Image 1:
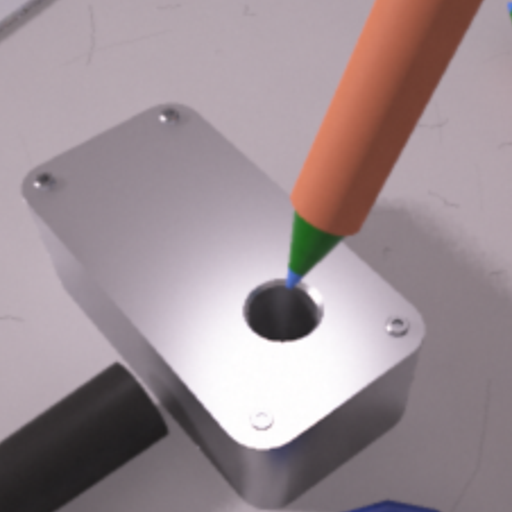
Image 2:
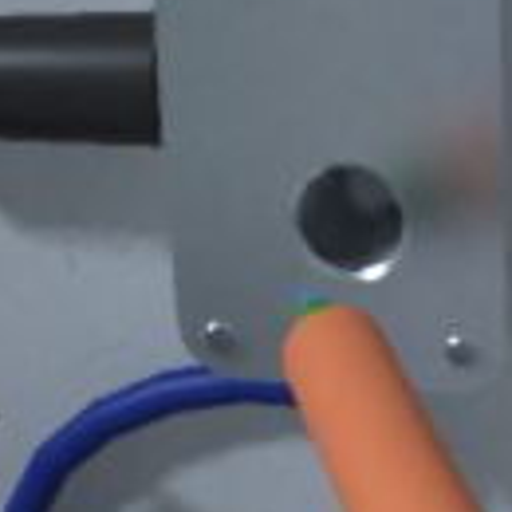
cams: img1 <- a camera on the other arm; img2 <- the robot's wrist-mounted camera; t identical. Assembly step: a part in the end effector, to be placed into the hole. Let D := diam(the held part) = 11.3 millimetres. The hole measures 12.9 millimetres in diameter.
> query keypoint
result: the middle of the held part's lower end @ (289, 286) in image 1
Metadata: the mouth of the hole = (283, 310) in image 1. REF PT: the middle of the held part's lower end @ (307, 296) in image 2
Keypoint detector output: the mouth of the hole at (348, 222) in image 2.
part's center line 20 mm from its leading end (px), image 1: (343, 175)
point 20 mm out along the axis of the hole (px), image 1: (280, 226)
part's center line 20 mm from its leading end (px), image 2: (347, 380)
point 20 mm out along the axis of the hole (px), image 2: (305, 286)
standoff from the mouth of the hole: 12.0 mm
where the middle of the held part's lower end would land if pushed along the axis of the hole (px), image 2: (333, 257)
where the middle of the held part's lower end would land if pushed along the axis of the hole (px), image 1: (290, 332)
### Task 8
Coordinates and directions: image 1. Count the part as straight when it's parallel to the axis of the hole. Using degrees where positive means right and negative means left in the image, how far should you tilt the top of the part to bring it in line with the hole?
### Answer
-23°
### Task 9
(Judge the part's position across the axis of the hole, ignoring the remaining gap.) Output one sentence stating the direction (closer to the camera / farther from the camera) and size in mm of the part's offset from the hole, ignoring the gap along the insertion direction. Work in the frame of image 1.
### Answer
The part is 4.9 mm closer to the camera.
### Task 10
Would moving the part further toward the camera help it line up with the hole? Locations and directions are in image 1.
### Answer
No
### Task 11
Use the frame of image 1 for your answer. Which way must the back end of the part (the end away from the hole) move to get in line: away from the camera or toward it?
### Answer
Toward it
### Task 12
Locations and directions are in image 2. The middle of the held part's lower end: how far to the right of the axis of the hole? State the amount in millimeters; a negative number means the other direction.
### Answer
-2.2
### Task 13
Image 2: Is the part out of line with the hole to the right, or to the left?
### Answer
left
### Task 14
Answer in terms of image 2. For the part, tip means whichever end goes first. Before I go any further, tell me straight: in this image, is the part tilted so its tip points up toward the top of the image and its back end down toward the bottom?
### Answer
Yes
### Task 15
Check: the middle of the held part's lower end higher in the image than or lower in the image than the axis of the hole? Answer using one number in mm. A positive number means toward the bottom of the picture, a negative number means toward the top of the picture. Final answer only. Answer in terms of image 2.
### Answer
4.5
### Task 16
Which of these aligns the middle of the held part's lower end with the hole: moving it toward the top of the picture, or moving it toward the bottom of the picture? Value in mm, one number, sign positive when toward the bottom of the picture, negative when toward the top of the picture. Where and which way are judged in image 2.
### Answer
-4.5
